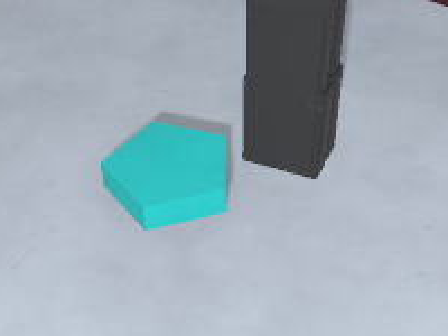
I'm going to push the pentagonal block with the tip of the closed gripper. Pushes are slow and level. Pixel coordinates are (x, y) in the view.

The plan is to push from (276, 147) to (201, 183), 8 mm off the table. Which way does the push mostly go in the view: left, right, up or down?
left

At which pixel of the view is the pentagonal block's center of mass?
(170, 173)

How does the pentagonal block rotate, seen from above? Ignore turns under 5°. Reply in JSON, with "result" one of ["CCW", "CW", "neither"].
{"result": "CW"}
